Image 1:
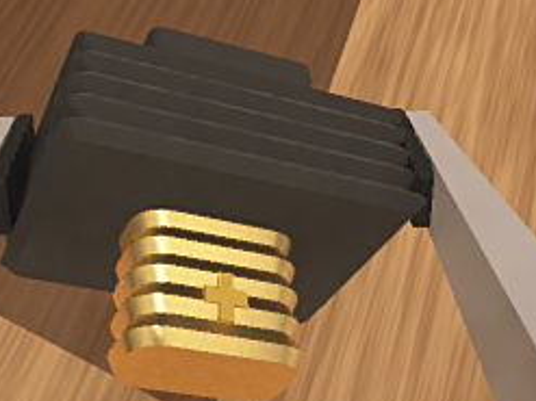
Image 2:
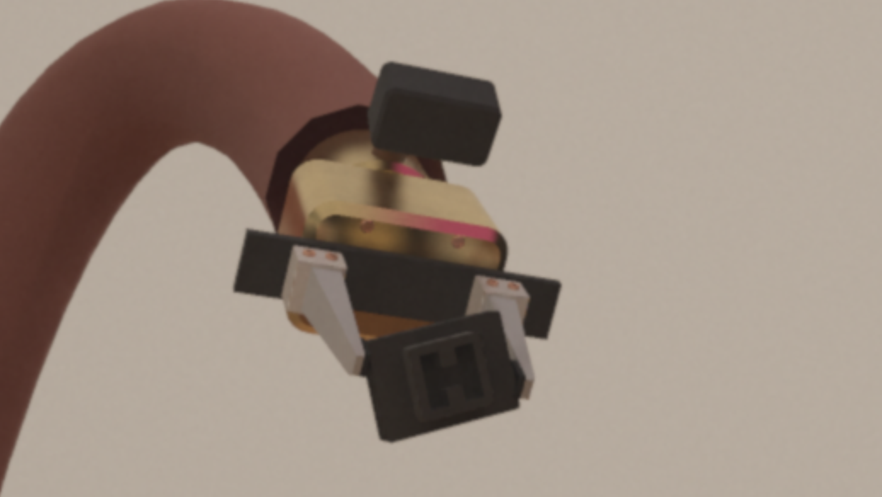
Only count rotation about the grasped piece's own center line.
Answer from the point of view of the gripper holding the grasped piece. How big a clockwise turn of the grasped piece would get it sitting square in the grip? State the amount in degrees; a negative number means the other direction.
-22
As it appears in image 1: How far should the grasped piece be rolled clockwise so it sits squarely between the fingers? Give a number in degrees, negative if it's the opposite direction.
-22
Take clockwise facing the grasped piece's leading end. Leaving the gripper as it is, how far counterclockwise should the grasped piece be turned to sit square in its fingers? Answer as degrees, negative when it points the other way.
-22
